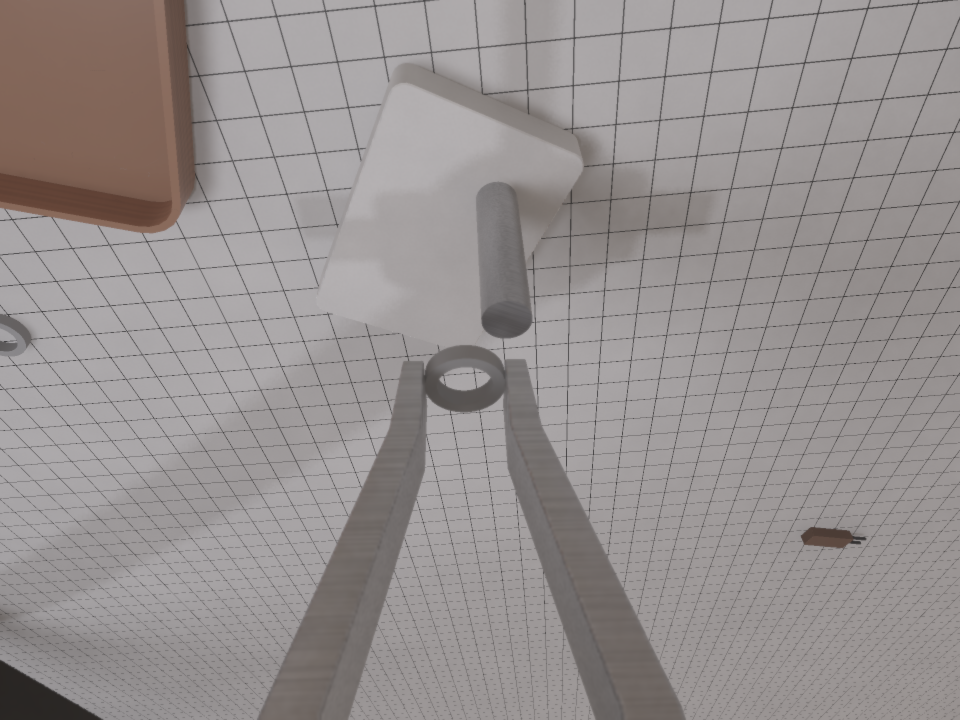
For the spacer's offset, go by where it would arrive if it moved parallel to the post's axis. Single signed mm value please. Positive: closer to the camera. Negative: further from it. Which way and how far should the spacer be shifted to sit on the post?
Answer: 5
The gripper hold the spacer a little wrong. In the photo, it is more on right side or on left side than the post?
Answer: Left side
